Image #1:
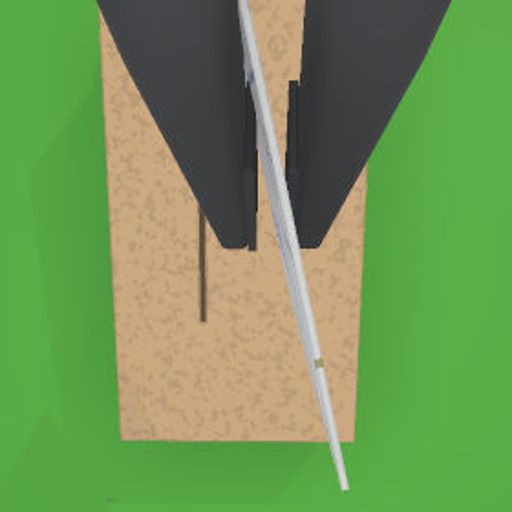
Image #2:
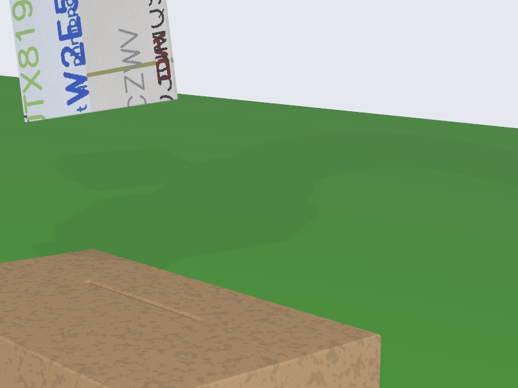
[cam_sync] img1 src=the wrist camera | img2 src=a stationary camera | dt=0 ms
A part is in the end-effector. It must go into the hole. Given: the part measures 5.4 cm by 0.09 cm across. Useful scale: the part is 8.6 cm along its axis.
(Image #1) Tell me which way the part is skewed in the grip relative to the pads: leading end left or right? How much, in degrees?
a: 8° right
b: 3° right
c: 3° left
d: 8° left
c
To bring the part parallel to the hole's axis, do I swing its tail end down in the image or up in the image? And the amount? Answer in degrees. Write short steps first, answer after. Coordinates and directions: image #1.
Leading end at [269, 190]
50 mm back along its center line: [282, 226]
If it were straight, that would be at [273, 170]
The difference has a component of 56.4 px down in the image
At about 6.93 px/mm, that's 56.4 / 6.93 = 8.1 mm
Its tail end leans asin(8.1 / 50) = 9° that way, so its leading end points up in the image
Final answer: 9° up
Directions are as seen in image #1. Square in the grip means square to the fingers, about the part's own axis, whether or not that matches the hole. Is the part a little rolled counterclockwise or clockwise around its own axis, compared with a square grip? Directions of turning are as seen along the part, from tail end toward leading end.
counterclockwise
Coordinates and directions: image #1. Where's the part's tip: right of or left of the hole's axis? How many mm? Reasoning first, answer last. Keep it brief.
Leading end at [269, 190], hole at [201, 230]
Gap along the axis ≈ 55.9 mm
Pushed straight in, it lands at [266, 202]
Its miss has a component of 65.2 px right
Scale that way ≈ 3.34 px/mm
Offset = 65.2 / 3.34 = 19.5 mm
Final answer: 19.5 mm right
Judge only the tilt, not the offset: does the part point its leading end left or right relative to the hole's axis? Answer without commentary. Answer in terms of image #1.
left
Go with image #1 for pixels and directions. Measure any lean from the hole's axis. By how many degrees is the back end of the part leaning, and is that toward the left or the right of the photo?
2°, toward the right.
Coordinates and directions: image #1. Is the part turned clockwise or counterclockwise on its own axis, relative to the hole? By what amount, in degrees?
14° counterclockwise
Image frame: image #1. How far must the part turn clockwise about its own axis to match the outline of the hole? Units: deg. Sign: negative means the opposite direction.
14
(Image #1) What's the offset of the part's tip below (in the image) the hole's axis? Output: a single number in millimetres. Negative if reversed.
-8.1
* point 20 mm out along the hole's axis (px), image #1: [195, 230]
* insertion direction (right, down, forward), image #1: [0.03, -0.28, 0.96]
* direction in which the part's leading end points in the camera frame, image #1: [0.00, -0.44, 0.90]
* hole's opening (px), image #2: [139, 298]
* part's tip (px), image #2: [96, 111]
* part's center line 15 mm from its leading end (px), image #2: [90, 54]
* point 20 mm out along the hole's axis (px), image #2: [139, 231]
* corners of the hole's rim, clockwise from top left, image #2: [86, 281], [91, 280], [199, 318], [195, 319]
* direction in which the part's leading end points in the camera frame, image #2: [0.11, 0.99, 0.05]
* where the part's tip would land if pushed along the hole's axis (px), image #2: [98, 316]
